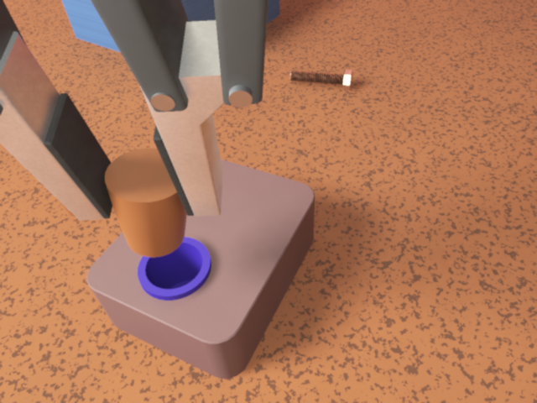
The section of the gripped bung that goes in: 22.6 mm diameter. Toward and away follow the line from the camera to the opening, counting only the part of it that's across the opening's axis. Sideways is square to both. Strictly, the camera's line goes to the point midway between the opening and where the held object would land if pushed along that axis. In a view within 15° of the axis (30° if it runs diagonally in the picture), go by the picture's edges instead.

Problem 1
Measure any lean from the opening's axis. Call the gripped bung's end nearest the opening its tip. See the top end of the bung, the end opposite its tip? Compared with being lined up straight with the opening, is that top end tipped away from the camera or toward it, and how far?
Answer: Toward the camera, 4 degrees.

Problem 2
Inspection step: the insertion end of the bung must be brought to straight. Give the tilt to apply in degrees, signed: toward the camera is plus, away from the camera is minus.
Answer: 4°

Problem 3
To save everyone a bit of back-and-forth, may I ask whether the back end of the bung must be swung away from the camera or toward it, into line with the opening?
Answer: Away

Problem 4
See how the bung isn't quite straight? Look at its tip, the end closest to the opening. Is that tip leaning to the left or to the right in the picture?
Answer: Left

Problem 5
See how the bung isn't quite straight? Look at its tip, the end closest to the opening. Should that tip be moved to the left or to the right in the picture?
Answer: Right

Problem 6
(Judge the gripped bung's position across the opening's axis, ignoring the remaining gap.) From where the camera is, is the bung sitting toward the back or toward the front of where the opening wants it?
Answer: front

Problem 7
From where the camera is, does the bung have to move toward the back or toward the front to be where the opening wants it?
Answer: back

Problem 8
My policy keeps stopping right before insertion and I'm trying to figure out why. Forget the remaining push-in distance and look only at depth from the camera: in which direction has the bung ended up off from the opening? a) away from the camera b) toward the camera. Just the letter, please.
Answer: b

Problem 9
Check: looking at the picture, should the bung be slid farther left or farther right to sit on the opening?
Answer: Farther right

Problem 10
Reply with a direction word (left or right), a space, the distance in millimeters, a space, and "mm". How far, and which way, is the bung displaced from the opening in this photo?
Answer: left 2 mm
